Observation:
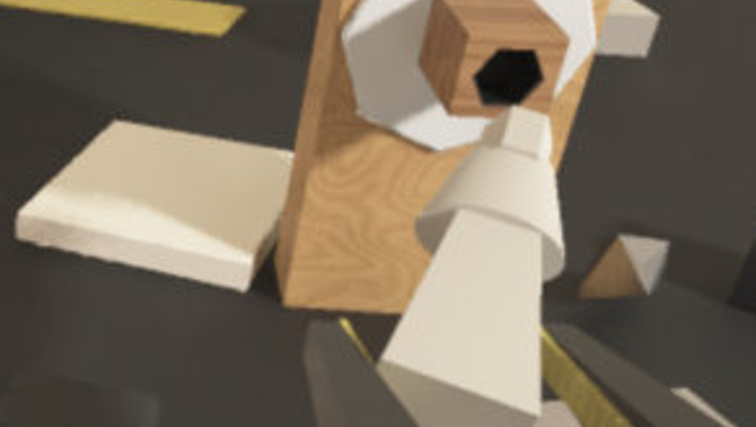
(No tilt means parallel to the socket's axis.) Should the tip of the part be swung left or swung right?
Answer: It should be swung left.
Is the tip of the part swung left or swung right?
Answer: It's swung right.
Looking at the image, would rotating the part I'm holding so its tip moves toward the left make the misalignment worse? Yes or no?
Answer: No
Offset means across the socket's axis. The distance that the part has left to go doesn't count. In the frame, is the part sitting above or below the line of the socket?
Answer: Below
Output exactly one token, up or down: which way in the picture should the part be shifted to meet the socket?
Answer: up
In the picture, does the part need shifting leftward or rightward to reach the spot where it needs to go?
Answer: It needs shifting rightward.
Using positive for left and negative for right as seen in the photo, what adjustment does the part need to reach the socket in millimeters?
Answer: -1.2 mm
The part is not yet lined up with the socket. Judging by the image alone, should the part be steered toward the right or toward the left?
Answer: Toward the right
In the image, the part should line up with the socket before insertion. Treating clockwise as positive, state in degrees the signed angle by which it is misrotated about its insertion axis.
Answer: +8°
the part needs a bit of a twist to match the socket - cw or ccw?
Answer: ccw
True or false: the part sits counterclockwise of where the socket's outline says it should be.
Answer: False.
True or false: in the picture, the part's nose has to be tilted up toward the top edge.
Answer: False
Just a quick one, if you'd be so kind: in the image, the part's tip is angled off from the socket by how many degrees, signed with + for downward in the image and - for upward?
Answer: -8°
